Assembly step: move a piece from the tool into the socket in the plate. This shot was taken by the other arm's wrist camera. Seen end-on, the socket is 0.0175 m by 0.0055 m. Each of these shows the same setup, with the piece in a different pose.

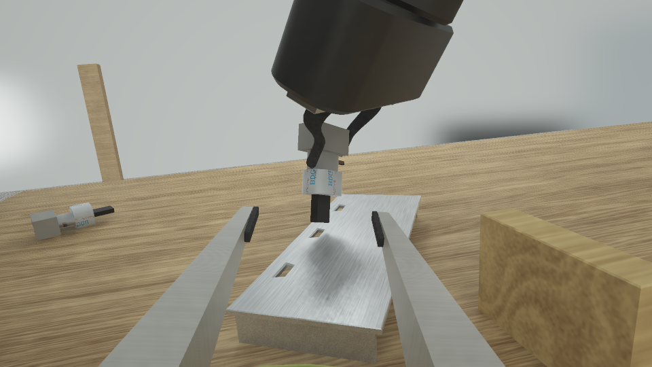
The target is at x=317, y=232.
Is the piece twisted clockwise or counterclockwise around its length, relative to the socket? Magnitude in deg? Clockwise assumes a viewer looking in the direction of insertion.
23.6 deg clockwise

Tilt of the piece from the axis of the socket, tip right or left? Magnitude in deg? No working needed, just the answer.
7.1 deg left

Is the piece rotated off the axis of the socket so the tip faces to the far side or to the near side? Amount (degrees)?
19.3 deg to the near side

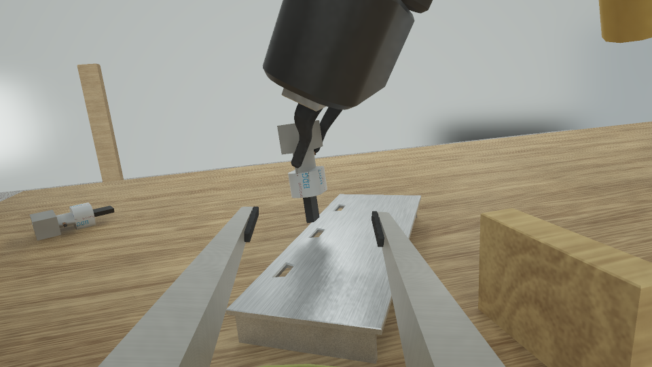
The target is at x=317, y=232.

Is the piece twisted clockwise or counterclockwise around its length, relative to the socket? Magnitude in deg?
1.9 deg counterclockwise

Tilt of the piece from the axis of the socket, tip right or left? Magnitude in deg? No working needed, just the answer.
3.5 deg right

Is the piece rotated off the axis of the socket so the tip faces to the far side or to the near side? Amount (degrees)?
5.4 deg to the near side

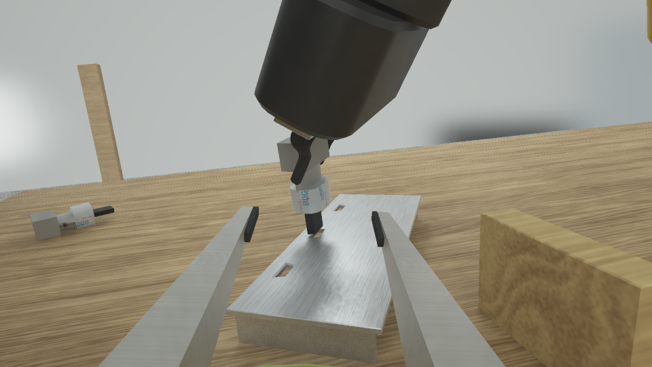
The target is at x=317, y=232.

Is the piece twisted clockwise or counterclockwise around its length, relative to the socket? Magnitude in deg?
9.4 deg clockwise

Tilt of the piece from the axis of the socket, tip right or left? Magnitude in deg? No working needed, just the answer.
3.1 deg right

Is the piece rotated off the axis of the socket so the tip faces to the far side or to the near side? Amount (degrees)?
5.4 deg to the far side

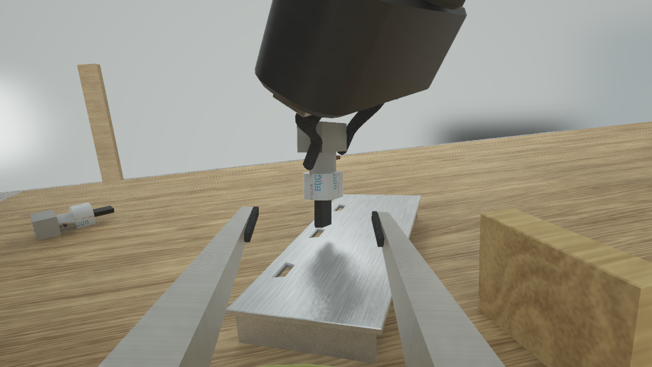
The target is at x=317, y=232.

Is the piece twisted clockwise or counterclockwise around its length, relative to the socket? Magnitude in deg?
10.8 deg clockwise

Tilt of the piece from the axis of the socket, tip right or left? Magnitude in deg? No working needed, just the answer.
3.9 deg left

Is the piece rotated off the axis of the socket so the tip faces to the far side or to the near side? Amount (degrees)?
7.8 deg to the near side

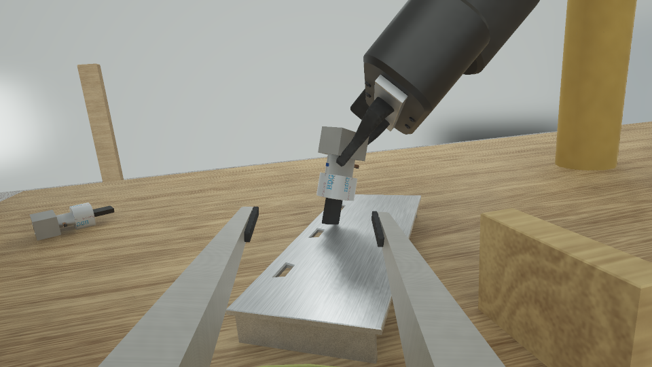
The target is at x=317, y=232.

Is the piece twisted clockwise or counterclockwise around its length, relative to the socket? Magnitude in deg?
21.0 deg clockwise

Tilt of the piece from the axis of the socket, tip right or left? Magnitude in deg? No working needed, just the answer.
13.8 deg left

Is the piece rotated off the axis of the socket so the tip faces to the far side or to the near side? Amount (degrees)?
12.5 deg to the near side

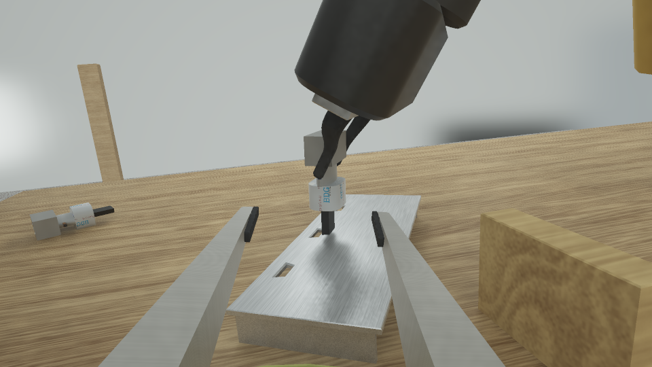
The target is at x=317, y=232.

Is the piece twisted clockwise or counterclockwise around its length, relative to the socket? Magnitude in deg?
0.0 deg

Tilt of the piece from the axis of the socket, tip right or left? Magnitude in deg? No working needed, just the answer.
2.4 deg left

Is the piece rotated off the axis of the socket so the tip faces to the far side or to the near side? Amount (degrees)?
0.0 deg

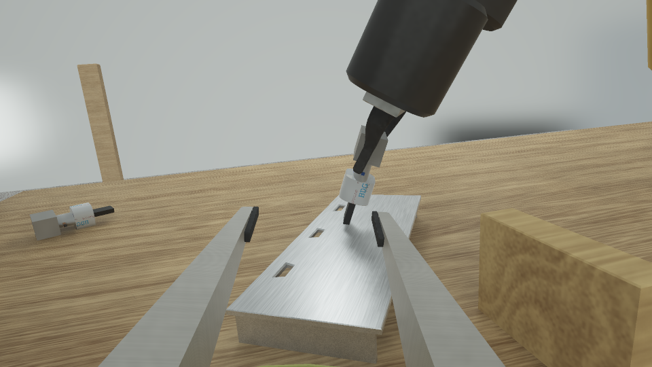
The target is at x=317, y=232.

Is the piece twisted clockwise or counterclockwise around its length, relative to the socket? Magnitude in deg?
13.1 deg counterclockwise

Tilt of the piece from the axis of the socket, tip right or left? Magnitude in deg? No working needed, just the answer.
19.3 deg left

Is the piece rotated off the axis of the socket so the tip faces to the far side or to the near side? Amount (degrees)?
4.5 deg to the far side

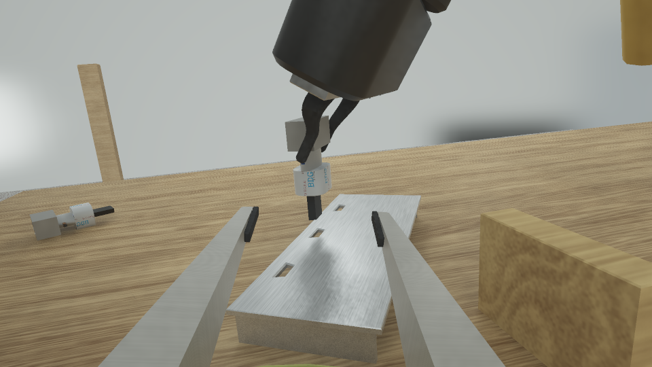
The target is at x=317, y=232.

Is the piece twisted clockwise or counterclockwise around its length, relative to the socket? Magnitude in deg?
0.0 deg

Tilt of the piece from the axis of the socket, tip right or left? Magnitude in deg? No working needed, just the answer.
0.0 deg

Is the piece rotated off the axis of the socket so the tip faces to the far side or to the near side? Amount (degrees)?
0.0 deg
